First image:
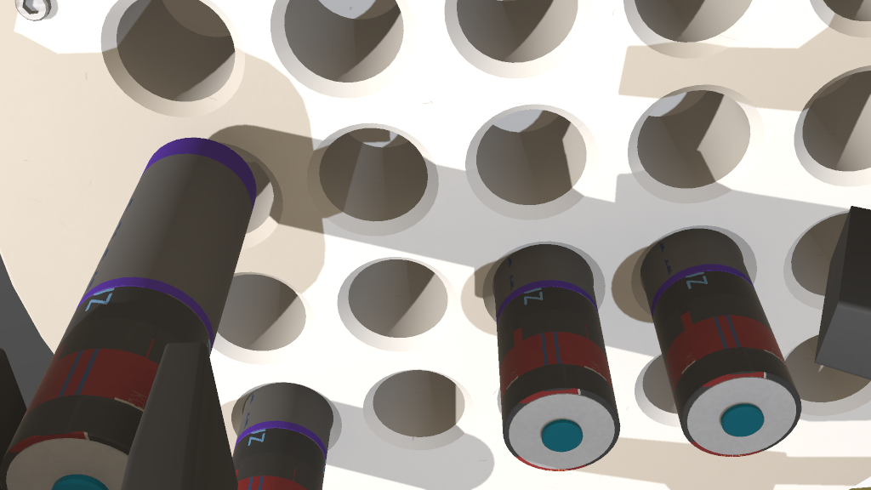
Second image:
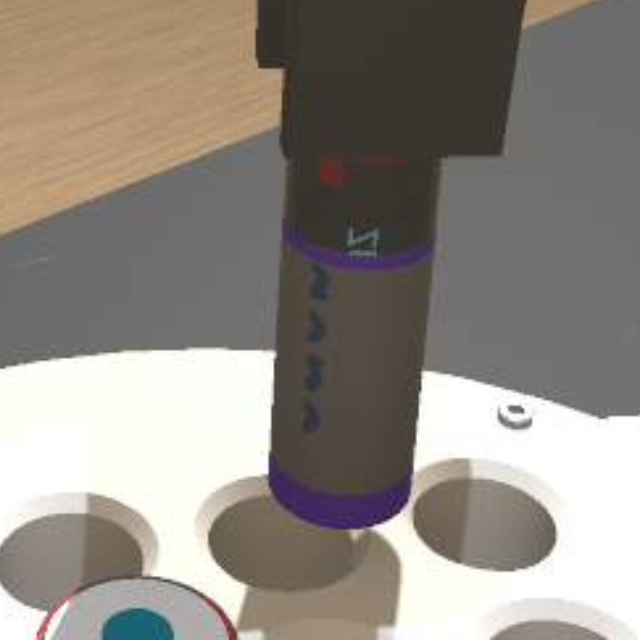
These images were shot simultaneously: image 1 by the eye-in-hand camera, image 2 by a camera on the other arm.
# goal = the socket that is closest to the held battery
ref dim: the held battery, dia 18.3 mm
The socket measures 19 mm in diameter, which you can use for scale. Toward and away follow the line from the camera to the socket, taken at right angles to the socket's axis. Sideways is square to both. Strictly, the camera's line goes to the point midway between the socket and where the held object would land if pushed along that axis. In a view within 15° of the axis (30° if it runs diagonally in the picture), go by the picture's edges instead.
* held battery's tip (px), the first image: (201, 185)
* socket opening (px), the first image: (217, 198)
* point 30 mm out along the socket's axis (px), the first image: (178, 305)
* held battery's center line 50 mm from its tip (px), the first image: (119, 397)
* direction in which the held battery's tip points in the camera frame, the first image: [0.00, -0.57, 0.82]
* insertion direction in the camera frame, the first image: [0.01, -0.57, 0.82]
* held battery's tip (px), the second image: (339, 484)
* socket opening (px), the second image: (281, 530)
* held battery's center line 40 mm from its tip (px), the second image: (359, 211)
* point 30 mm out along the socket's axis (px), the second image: (293, 333)
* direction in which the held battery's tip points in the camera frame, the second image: [-0.02, 0.92, 0.40]
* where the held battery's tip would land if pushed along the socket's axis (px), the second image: (335, 528)
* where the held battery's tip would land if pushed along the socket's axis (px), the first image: (210, 163)
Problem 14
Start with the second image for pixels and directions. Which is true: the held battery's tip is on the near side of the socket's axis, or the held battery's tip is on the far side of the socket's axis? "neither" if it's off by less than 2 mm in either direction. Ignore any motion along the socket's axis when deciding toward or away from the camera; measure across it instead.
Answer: neither
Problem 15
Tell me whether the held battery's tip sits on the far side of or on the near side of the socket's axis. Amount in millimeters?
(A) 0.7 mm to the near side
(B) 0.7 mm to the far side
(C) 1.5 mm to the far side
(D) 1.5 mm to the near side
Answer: C
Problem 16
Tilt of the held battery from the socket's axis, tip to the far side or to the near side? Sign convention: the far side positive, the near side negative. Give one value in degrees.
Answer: 0
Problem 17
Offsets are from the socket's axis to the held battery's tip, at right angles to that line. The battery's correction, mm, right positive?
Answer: -6.9 mm
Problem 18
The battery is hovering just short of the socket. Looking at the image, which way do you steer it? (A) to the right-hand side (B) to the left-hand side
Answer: B
